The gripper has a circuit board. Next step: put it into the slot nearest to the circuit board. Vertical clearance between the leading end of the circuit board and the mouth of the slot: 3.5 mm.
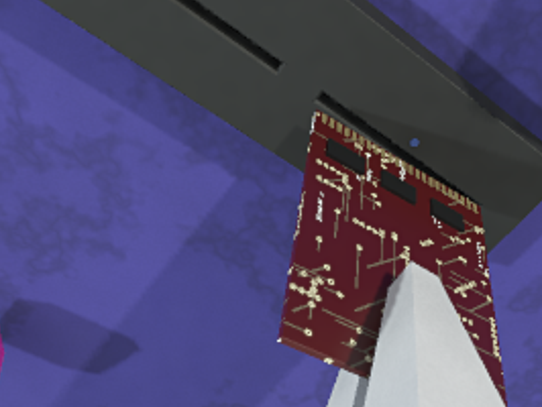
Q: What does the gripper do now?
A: Tilt the circuit board's tail end 8° closer to the camera, pivoting on its leading end. Twist it 3° clockwise, as seen from its tail end. Then push it straight in.
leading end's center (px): [401, 162]
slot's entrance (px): [402, 156]
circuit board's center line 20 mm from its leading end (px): [402, 214]
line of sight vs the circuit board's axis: 34°
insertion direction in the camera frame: [-0.03, -0.61, 0.79]
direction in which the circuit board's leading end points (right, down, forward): [-0.02, -0.71, 0.70]
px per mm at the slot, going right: 4.1
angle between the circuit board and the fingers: 8°
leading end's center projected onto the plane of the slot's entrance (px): [401, 156]
